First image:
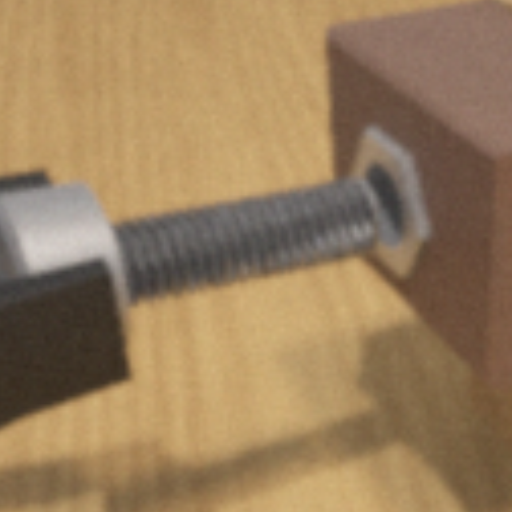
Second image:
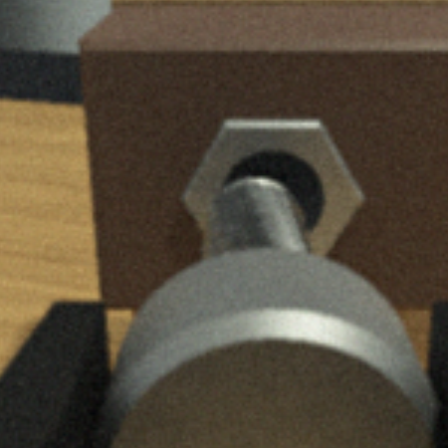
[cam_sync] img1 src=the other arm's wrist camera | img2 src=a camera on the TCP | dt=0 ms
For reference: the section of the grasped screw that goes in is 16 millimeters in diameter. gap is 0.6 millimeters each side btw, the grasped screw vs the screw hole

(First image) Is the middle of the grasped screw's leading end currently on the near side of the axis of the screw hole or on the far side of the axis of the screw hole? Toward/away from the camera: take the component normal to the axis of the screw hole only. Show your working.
The first image: leading end at (363,216), screw hole at (383,205)
The second image: leading end at (254,224), screw hole at (272,200)
Let g be the gap along the axis, d the offset away from the first image's camera, and s the offset downward in the first image
s ≈ 1.0 mm
In the first image it looks 4.4 mm out along the axis: 0.91 g + 0.4 d = 4.4
In the second image it looks -2.9 mm across the axis (right is positive): -0.87 d + 0.49 s = -2.9
Solving: g = 3.1 mm, d = 3.9 mm
=> far side
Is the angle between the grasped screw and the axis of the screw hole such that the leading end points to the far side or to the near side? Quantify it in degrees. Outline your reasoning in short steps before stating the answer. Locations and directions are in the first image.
If it were straight, the grasped screw would be seen about 67° from end-on
It's seen about 63° from end-on
Its back end leans 67 - 63 = 4° to the near side, so its leading end points to the far side
=> far side, 4°
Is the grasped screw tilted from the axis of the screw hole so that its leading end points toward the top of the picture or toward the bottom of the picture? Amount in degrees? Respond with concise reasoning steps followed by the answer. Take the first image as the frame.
Leading end at (363,216)
30 mm back along its center line: (221,245)
If it were straight, that would be at (219,252)
The difference has a component of 7.0 px toward the top of the picture
At about 5.53 px/mm, that's 7.0 / 5.53 = 1.3 mm
Its back end leans asin(1.3 / 30) = 2° that way, so its leading end points toward the bottom of the picture
=> down, 2°
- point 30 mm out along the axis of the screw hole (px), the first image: (239,241)
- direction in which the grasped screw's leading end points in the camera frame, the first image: [0.83, -0.27, 0.49]
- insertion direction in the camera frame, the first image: [0.86, -0.30, 0.42]
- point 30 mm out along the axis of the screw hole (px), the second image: (273,283)
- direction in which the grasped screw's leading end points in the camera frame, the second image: [-0.04, -0.30, 0.95]
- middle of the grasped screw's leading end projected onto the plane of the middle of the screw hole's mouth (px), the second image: (254,216)
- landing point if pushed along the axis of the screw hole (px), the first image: (377,212)
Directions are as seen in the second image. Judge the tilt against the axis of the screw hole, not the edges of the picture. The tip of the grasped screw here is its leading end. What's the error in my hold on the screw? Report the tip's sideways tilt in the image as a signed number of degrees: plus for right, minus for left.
-2°
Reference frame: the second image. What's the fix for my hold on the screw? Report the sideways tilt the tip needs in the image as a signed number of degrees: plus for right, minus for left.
2°
